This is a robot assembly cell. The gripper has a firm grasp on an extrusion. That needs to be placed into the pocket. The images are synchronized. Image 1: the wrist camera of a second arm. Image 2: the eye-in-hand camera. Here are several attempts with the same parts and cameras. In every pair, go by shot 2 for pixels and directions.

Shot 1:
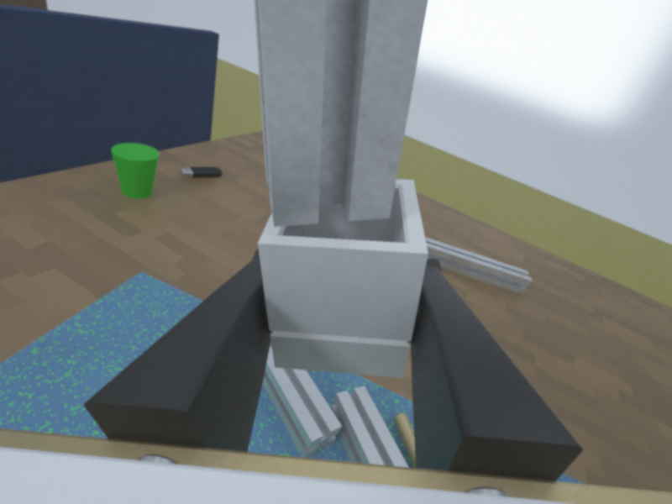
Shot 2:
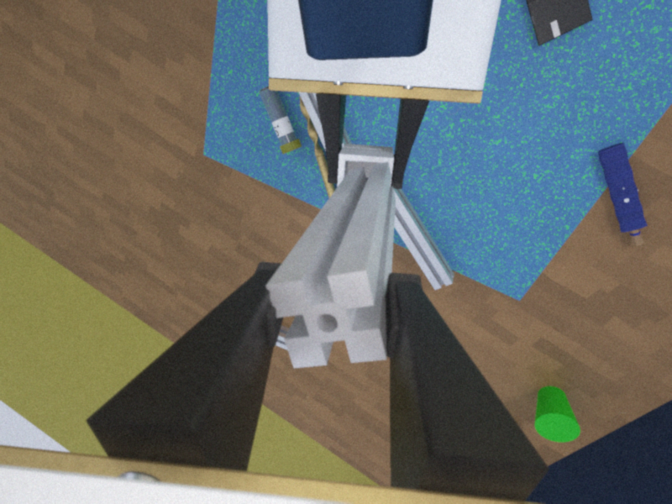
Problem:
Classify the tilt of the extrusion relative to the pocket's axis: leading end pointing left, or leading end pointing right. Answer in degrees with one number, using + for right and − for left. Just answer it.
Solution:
3
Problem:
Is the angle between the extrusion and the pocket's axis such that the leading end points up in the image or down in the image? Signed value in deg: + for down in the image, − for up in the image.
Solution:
3
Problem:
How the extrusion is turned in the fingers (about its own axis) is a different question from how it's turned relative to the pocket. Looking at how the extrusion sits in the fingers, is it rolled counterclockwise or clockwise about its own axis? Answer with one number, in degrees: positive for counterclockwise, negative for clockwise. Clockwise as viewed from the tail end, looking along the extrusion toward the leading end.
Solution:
17
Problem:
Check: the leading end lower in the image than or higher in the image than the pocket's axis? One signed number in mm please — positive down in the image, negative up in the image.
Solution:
0.2
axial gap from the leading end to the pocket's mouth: 2.8 mm

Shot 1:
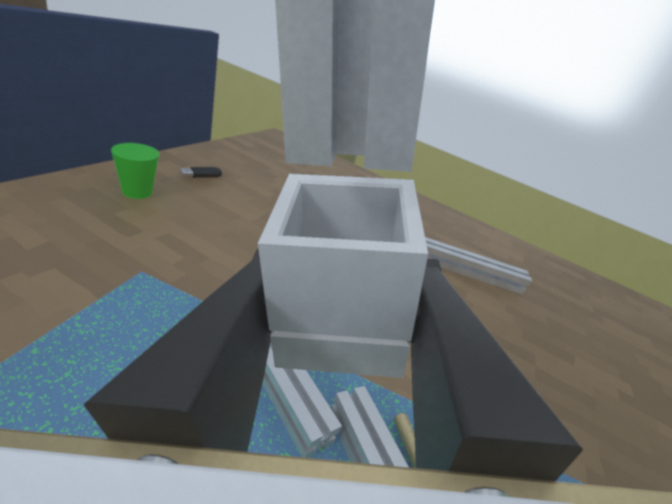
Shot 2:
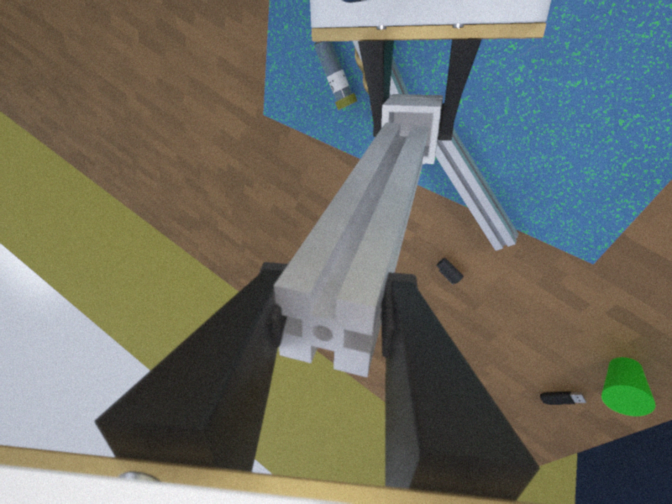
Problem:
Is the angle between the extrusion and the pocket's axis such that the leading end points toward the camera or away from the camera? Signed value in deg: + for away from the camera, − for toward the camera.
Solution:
-1
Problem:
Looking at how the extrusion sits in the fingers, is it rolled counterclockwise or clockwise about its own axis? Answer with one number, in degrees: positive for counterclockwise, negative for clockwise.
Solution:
1
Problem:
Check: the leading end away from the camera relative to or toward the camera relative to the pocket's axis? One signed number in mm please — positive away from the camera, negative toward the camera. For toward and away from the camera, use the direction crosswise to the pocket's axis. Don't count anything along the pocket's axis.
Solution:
2.3
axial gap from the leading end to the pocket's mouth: 11.3 mm

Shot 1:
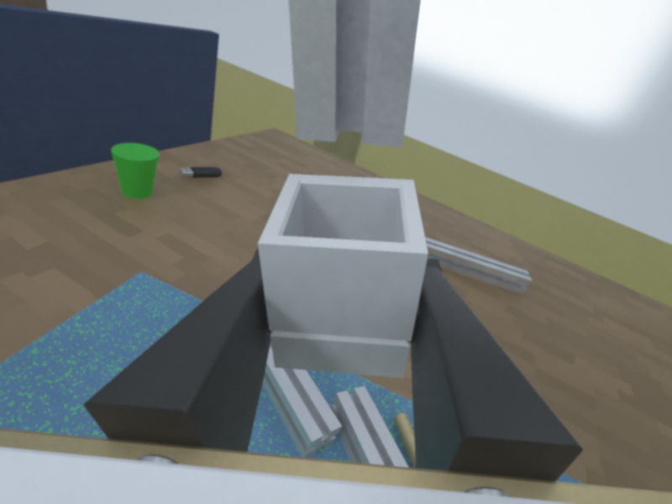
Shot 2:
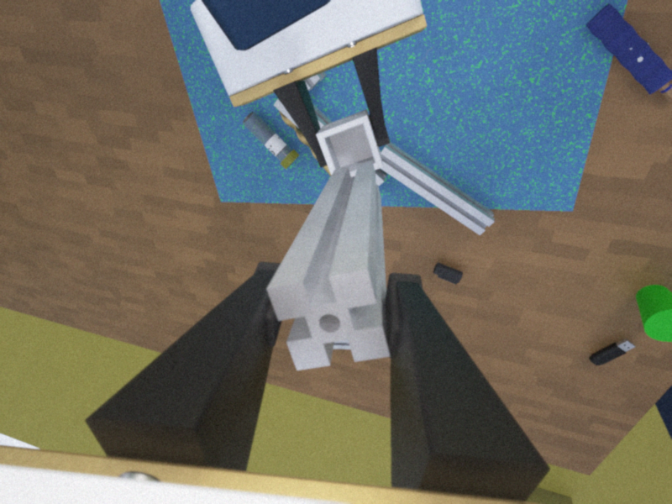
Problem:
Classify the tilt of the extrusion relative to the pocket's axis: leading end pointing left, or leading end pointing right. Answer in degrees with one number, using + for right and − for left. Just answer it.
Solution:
1
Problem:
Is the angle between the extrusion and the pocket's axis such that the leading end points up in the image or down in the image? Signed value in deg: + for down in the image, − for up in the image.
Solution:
4
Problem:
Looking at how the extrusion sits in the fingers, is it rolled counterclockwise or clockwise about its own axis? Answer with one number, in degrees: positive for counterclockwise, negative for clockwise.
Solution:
18
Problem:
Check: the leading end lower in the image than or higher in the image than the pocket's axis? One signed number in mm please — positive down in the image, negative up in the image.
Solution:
14.6
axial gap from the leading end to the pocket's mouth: 11.4 mm

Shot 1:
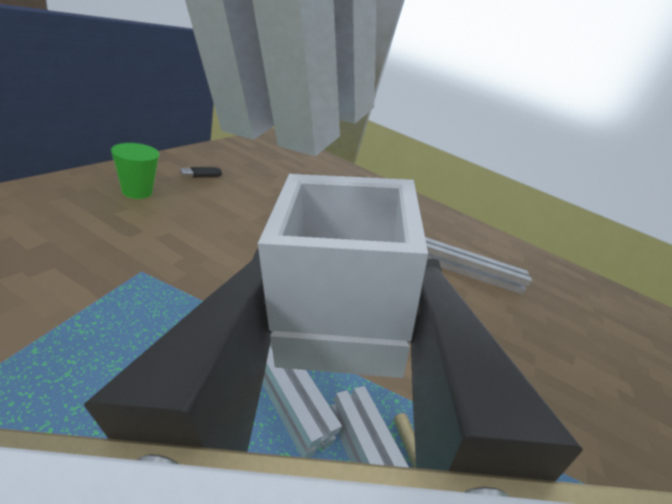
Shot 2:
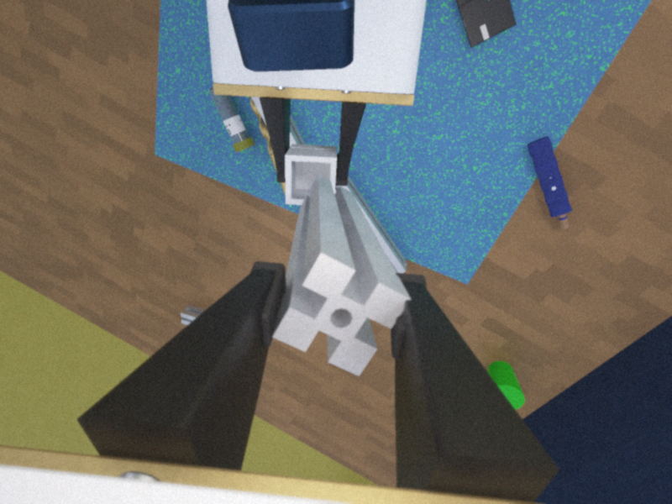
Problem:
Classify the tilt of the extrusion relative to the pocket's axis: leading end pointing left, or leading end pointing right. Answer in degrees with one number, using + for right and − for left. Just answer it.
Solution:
-2
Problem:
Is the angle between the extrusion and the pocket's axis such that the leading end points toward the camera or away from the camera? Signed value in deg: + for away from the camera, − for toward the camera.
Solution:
9
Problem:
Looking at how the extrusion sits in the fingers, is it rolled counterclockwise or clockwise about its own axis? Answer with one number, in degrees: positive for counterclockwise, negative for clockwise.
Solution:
-26
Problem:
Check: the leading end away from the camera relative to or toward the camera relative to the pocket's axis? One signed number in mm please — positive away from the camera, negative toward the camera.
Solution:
3.7
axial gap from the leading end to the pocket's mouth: 14.8 mm

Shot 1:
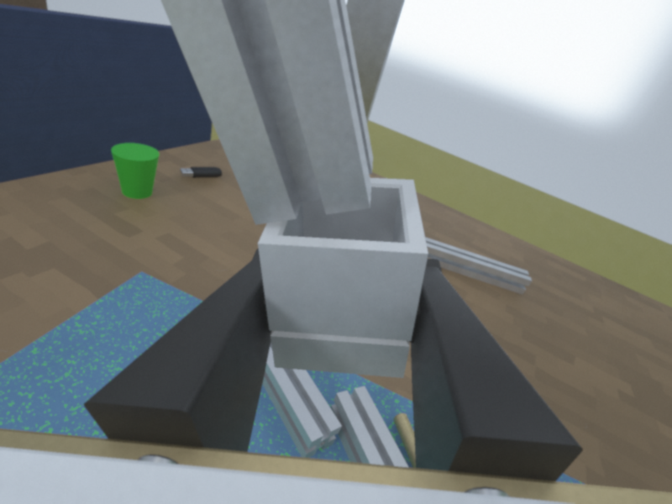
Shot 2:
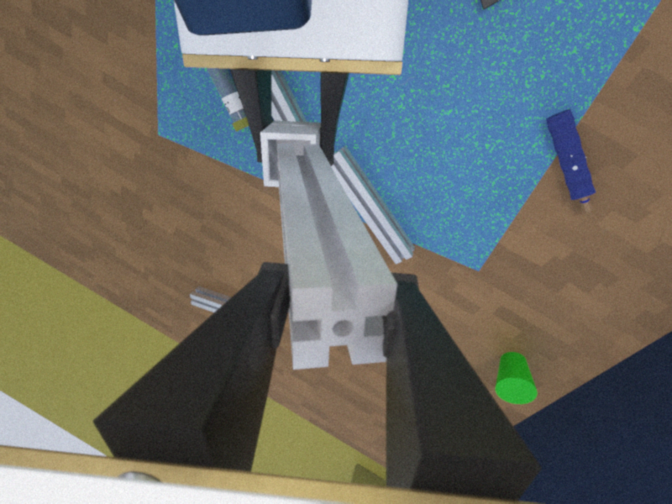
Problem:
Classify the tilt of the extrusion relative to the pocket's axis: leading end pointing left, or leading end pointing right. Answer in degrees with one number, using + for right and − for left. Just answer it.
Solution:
-14
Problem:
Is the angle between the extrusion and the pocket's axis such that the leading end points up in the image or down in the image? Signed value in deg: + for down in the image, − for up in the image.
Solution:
1
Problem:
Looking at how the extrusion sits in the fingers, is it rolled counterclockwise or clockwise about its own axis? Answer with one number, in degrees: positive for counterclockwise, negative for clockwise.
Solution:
0
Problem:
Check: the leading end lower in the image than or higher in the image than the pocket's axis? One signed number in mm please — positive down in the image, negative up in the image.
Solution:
0.1
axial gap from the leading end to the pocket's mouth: 3.7 mm

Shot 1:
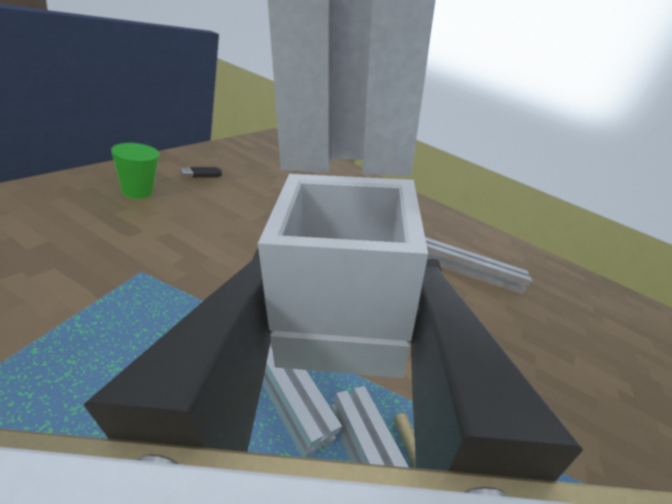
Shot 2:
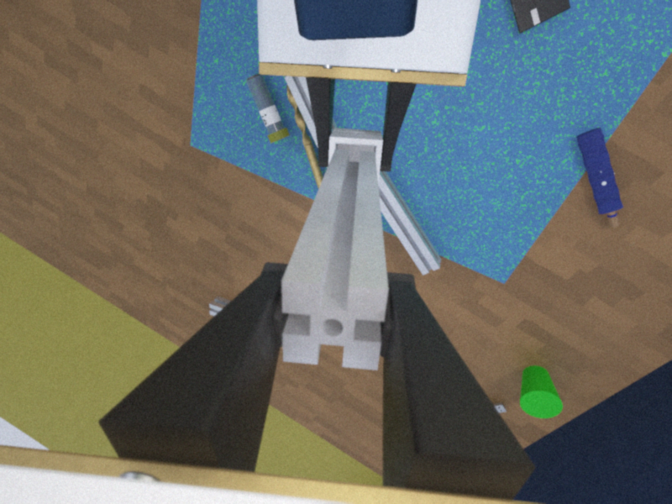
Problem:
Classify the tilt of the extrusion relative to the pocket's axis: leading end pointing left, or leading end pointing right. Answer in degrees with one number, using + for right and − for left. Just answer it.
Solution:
0
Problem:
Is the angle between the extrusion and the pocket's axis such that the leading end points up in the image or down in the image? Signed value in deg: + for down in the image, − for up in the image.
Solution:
0
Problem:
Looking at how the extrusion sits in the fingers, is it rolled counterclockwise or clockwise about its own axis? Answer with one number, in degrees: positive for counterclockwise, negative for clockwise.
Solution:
0
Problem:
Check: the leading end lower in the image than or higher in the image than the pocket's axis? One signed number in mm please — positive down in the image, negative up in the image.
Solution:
0.0
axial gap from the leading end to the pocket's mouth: 11.4 mm
